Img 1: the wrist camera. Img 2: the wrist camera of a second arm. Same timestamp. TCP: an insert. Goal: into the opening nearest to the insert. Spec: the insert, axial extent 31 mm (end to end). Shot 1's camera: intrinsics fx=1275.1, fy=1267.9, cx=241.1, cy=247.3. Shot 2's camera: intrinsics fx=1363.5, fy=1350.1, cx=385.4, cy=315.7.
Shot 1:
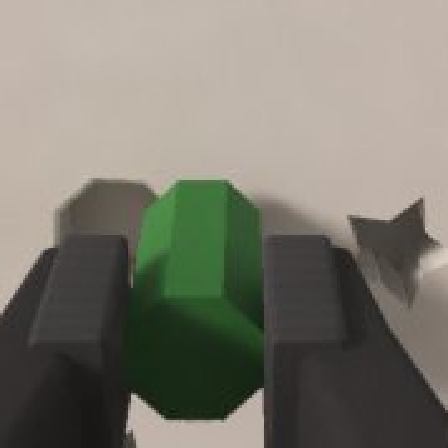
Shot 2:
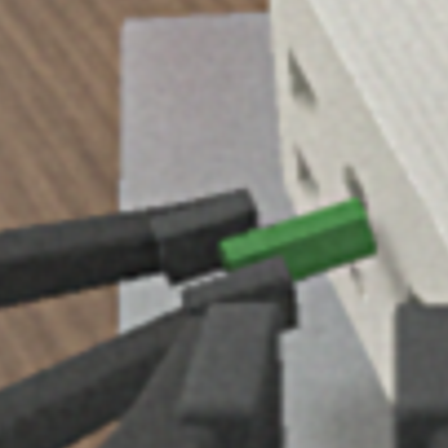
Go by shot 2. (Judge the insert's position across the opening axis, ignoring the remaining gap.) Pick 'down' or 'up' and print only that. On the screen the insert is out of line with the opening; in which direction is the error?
down

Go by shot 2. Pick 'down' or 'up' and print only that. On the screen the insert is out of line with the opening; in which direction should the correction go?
up

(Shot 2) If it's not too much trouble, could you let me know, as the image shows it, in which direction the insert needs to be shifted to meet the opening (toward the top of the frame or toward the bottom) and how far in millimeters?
Toward the top of the frame, 7 mm

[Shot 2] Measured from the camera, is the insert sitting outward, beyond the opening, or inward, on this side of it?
Inward

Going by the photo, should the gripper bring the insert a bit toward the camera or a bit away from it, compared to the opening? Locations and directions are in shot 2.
A bit away from the camera, 8 mm.
